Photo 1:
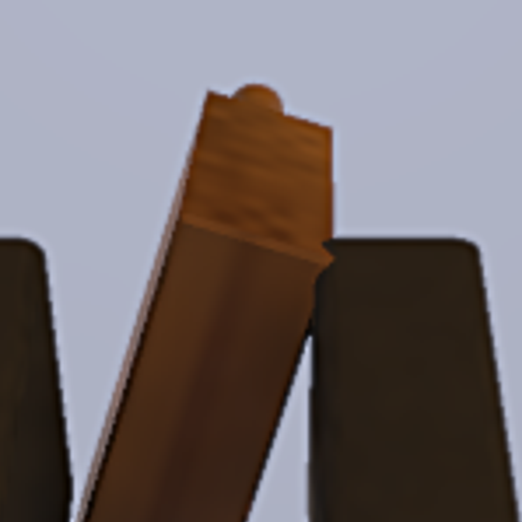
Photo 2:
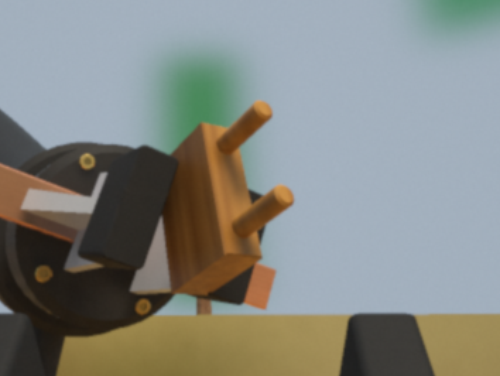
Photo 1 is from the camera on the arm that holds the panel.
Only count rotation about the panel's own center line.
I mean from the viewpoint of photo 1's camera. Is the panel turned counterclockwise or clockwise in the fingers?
clockwise
